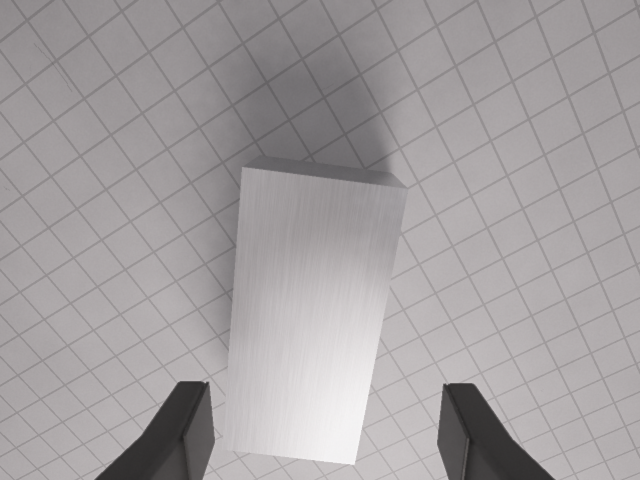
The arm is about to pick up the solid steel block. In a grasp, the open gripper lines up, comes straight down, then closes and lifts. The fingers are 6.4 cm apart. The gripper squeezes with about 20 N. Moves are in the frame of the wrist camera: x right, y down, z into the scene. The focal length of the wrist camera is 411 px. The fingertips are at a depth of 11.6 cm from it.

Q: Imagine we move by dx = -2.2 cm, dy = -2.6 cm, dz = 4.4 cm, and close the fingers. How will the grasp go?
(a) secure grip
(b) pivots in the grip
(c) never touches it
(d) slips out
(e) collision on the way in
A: e

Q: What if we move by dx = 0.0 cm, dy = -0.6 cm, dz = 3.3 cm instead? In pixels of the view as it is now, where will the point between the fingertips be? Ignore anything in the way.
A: [324, 359]

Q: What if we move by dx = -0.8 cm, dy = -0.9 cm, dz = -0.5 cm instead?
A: [297, 385]
